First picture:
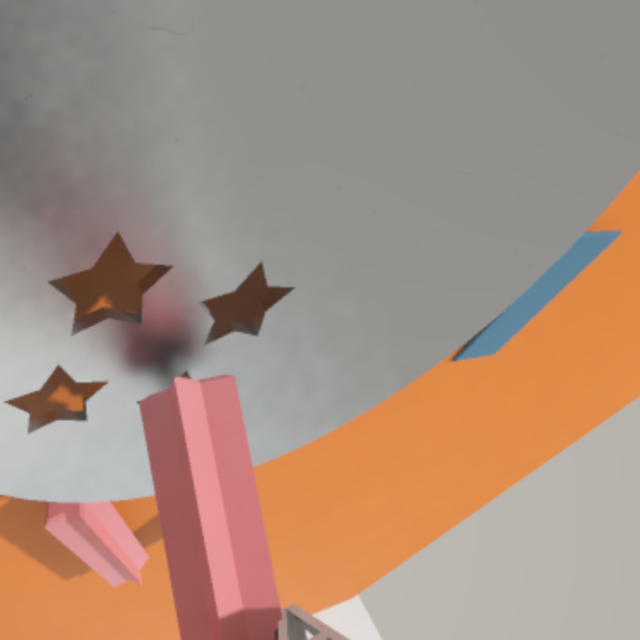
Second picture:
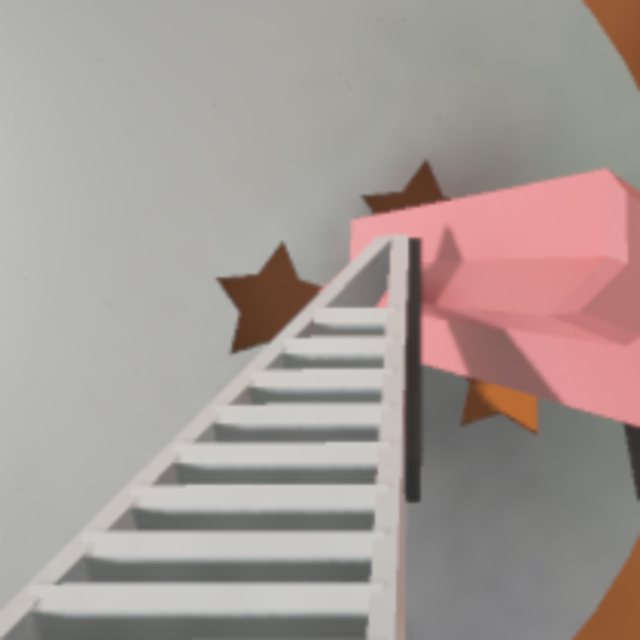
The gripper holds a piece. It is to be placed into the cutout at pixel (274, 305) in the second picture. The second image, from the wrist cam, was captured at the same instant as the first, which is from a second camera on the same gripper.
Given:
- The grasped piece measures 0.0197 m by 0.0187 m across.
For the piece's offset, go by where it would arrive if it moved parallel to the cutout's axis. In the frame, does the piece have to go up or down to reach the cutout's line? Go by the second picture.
It has to go down in the frame.
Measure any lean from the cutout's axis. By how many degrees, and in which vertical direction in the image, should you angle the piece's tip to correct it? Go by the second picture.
7° up
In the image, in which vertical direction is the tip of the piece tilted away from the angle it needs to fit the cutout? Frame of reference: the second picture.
Down
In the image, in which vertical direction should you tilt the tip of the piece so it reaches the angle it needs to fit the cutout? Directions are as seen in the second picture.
Up
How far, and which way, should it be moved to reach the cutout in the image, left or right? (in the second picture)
17.1 mm left
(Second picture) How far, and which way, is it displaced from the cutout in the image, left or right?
17.1 mm right
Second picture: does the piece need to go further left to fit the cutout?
yes
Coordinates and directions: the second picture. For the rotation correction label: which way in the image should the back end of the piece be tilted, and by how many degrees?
Left, 17°
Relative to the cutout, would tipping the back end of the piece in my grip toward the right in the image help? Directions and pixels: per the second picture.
No
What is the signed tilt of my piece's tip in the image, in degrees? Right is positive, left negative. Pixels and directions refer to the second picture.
-17°
